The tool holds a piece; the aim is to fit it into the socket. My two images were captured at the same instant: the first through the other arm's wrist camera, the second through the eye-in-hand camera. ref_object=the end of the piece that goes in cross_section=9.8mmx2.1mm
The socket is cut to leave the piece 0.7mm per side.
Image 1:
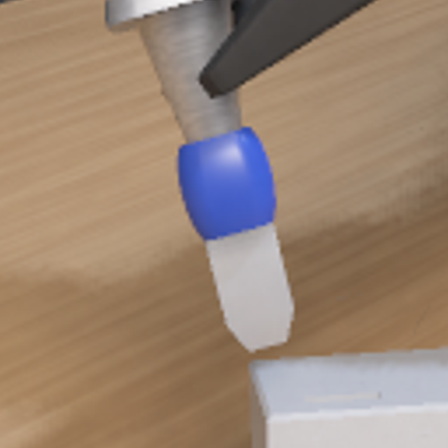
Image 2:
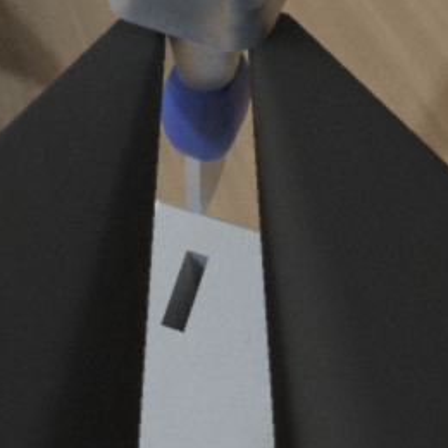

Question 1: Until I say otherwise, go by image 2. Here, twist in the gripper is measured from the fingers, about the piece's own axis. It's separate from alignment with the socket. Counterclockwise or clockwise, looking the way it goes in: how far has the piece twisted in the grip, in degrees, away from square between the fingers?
clockwise, 23 degrees

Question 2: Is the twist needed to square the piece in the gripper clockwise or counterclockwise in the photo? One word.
counterclockwise

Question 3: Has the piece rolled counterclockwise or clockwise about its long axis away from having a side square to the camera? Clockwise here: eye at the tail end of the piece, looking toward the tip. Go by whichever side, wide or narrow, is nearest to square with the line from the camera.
Clockwise

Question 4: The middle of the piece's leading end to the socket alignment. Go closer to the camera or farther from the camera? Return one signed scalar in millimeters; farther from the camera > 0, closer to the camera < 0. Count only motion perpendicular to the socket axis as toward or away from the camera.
-8.7

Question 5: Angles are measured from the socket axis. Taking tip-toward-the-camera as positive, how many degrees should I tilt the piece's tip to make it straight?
-9 degrees

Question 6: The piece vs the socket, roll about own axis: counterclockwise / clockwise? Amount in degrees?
Clockwise, 3°

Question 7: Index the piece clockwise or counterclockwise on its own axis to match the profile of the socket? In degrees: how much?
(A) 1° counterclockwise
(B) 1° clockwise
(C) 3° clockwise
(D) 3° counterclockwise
D

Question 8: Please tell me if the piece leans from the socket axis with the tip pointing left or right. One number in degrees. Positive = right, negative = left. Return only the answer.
-7

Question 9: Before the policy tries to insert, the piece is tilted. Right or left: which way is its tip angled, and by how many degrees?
Left, 7 degrees

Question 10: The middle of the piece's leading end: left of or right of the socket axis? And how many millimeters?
Right, 6.2 mm

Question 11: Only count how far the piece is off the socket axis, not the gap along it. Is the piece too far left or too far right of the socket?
right

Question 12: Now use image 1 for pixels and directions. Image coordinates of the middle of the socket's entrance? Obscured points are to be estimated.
(343, 397)

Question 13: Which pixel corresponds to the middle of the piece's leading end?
(267, 345)

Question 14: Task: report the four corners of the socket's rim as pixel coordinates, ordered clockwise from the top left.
(304, 397), (379, 392), (383, 397), (306, 402)

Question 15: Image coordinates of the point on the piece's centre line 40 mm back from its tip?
(193, 51)

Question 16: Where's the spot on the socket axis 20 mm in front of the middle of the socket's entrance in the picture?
(339, 255)

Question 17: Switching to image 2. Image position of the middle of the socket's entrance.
(185, 290)

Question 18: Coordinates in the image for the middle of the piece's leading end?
(206, 199)

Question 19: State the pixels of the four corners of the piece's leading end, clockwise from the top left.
(210, 183), (217, 185), (203, 216), (195, 213)

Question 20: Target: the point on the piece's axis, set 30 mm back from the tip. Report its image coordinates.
(206, 61)

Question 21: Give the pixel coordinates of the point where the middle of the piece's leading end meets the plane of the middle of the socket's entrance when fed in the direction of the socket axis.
(211, 221)

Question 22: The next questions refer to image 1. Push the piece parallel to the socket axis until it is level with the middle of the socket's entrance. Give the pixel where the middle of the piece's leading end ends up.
(270, 401)

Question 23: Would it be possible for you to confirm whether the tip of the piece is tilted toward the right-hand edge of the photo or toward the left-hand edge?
It is tilted toward the right-hand edge.

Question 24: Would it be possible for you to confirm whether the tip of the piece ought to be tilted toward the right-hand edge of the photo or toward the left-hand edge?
It ought to be tilted toward the left-hand edge.
